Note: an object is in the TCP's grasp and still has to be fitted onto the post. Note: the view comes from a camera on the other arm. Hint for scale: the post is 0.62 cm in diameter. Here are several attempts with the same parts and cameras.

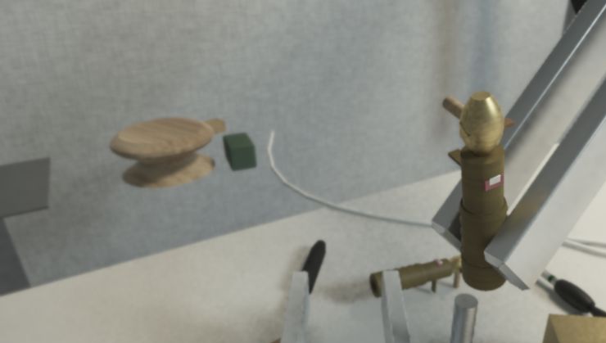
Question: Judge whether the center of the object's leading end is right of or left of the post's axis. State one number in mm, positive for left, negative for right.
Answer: -4

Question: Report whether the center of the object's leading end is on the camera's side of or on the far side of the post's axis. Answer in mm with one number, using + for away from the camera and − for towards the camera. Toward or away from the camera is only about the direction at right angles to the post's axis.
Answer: -1

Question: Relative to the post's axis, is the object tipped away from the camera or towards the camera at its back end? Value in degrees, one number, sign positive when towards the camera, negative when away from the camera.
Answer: 13

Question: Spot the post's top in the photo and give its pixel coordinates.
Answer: (466, 300)

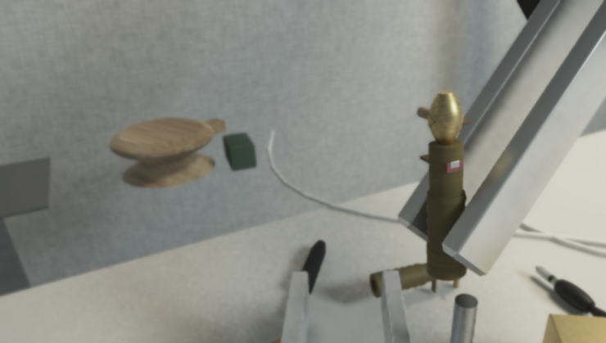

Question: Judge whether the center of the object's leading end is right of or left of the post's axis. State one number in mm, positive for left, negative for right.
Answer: 6

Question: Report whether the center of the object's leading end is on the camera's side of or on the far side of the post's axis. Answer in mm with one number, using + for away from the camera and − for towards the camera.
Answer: 8

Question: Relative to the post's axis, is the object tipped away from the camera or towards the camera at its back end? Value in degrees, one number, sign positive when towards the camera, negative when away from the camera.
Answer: -5

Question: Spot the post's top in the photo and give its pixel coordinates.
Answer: (466, 300)

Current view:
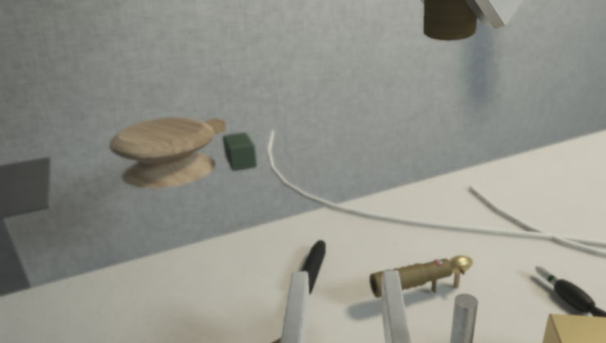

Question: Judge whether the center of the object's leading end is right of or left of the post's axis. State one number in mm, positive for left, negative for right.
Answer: 10

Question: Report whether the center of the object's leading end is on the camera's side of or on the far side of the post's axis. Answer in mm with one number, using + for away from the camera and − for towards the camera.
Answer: 4

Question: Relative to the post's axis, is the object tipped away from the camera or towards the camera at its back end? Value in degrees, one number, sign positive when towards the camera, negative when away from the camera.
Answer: 11

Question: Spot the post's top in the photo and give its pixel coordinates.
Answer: (466, 300)

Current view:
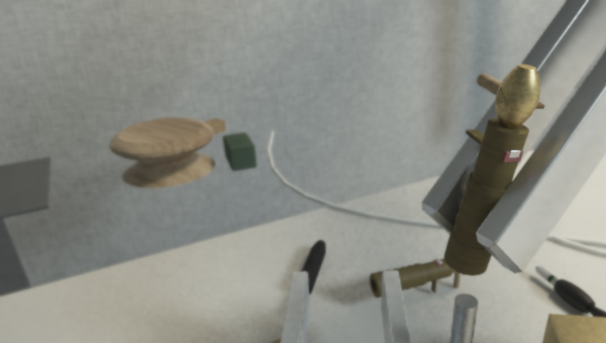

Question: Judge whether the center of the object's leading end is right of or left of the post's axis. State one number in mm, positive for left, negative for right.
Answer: 1

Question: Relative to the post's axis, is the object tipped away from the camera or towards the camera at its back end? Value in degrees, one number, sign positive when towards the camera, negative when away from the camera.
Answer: 1

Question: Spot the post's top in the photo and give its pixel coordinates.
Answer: (466, 300)

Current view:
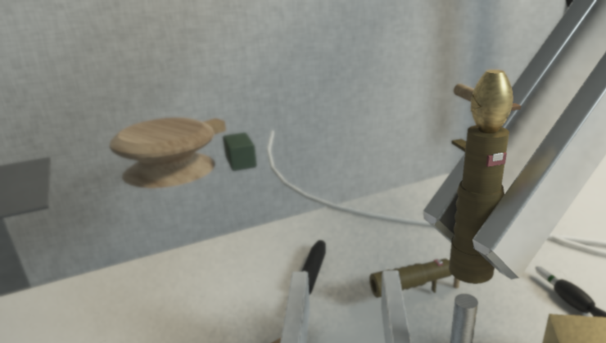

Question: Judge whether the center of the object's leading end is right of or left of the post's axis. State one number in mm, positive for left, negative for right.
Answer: 0

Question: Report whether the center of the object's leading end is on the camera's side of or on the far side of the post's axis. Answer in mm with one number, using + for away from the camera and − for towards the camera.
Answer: -1

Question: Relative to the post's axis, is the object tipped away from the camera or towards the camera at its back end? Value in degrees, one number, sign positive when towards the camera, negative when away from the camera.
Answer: 0

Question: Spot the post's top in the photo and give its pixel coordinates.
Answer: (466, 300)

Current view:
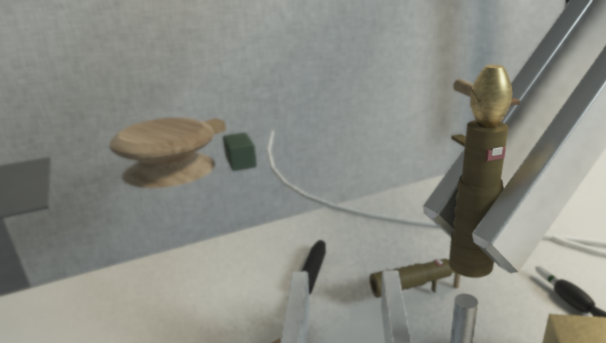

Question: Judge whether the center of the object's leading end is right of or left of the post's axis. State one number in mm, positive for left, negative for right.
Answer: 0

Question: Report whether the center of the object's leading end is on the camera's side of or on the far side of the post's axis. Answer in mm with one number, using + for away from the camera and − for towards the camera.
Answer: 0

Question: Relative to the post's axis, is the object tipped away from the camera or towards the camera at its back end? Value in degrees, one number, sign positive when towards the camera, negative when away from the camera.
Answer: 0

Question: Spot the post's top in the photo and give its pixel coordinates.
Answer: (466, 300)

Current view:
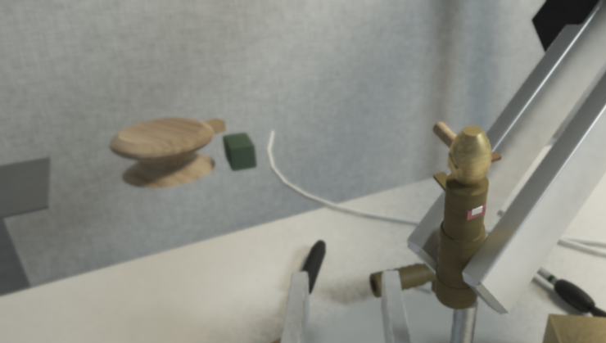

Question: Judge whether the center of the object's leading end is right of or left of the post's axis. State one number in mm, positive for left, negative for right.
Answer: 3

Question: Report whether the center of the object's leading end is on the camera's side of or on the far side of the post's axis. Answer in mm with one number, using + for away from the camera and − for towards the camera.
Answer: -2

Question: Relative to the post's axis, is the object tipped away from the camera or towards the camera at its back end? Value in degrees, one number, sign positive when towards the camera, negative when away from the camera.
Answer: 14

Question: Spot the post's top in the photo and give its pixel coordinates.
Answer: (466, 300)

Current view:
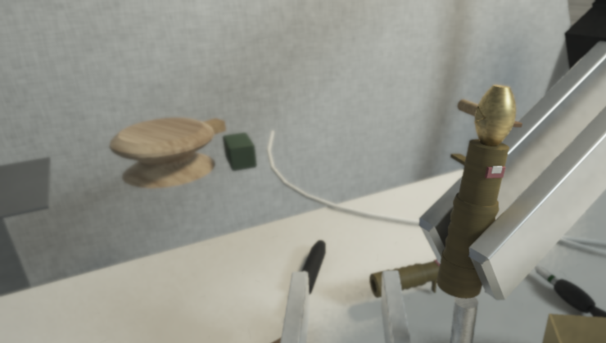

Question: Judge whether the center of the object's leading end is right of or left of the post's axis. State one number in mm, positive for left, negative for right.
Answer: 2

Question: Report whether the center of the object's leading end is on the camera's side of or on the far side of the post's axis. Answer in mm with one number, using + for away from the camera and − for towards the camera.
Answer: -4

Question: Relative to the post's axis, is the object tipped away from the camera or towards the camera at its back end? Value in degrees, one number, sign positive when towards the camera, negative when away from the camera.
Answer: -7

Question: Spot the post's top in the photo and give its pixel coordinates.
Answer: (466, 300)
